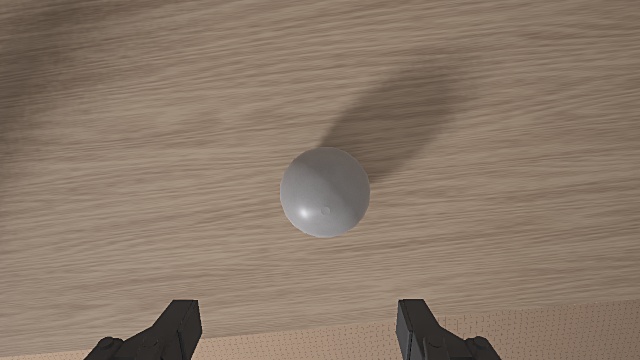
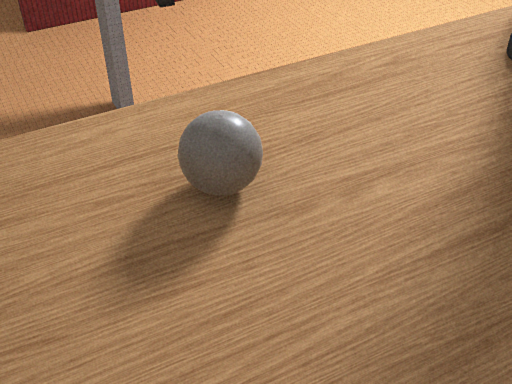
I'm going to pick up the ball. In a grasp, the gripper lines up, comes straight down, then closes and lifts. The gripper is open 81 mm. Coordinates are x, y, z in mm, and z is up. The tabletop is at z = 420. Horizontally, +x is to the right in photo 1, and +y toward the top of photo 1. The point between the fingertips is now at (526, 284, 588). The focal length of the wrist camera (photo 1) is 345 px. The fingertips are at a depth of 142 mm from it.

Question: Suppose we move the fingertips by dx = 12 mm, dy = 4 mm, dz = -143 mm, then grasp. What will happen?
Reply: It's held firmly, and lifts cleanly.
